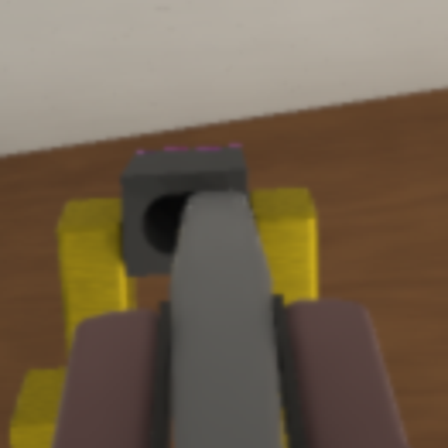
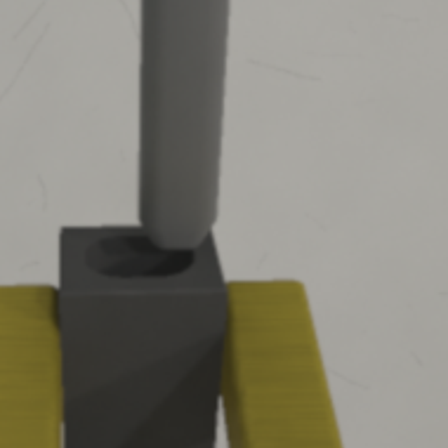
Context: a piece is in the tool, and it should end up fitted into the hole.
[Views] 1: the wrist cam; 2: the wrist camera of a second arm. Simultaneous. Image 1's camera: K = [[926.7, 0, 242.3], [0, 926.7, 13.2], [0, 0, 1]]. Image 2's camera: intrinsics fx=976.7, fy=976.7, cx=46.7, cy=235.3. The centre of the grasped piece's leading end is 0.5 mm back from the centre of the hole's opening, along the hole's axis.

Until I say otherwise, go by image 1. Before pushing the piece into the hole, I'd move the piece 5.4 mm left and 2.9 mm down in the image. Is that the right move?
Not yet. Swing the piece's tail end 2 degrees down in the image, pivoting on its leading end. Then make that move, and push it straight in.

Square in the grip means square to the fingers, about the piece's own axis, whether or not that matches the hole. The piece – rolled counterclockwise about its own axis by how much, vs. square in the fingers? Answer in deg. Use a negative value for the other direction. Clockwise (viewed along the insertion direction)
0
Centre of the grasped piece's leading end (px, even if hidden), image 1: (217, 207)
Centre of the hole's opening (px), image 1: (186, 223)
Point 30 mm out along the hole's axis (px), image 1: (181, 263)
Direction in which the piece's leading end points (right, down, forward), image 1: [-0.03, 0.07, 1.00]
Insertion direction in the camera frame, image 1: [-0.04, 0.03, 1.00]
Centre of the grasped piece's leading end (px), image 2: (176, 241)
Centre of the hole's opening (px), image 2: (138, 255)
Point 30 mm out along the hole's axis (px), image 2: (142, 53)
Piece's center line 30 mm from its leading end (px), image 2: (183, 37)
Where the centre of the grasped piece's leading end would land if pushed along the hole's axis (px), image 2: (176, 245)
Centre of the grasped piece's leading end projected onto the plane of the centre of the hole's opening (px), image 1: (217, 206)
